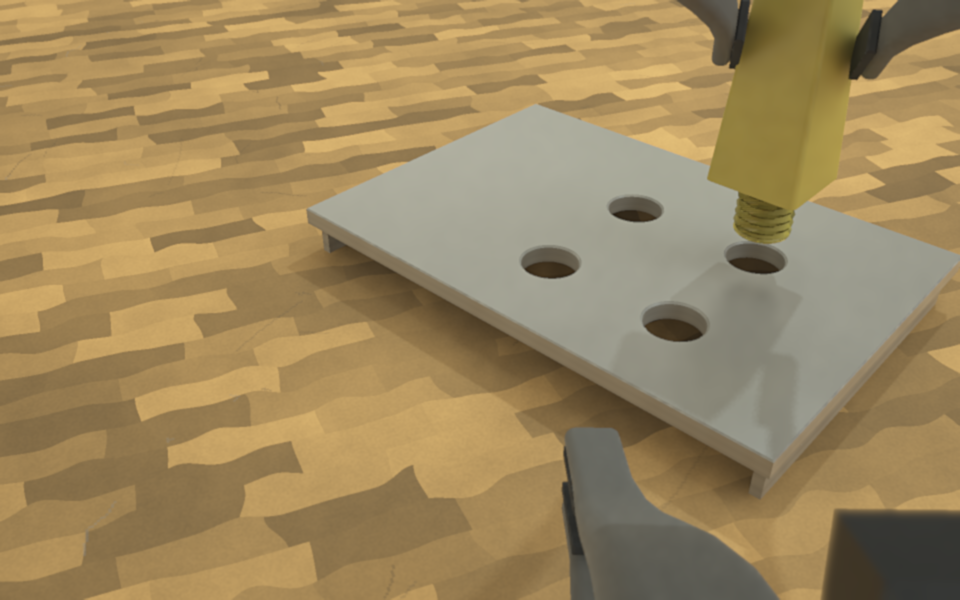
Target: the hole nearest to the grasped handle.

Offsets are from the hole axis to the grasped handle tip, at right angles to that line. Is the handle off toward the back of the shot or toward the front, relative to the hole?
Toward the front
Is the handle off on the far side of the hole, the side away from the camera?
No
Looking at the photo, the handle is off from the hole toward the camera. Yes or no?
Yes
